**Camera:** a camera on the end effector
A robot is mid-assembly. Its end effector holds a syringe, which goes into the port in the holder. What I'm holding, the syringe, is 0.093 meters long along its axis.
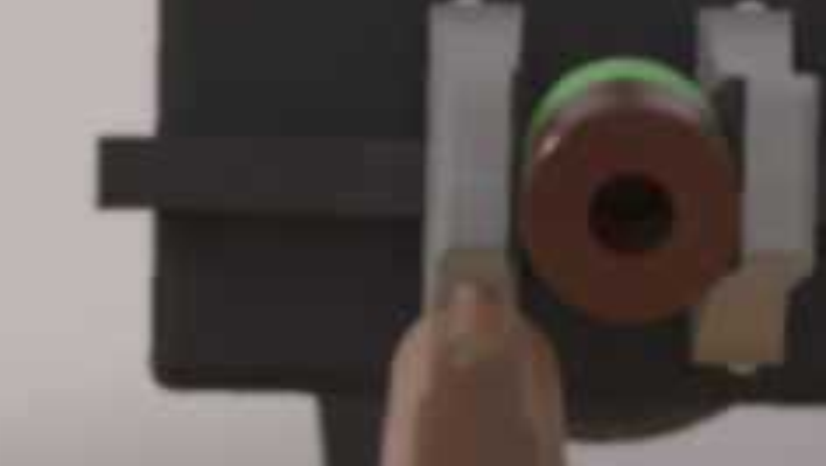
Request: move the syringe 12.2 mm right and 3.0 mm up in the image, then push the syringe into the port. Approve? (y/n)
No. Swing the syringe's back end 3° up in the image, pivoting on its tip. Then make that move, and push it straight in.
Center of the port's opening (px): (631, 215)
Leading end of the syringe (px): (475, 309)
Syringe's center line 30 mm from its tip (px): (475, 443)
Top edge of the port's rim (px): (632, 171)
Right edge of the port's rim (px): (675, 215)
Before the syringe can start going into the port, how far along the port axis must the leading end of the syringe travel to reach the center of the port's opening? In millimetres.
Hard to tell when looking along the axis: roughly 9 to 31 mm. A look from the side would help.
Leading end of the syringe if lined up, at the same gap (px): (638, 271)
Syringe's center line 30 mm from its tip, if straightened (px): (459, 420)
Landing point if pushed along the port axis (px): (483, 249)
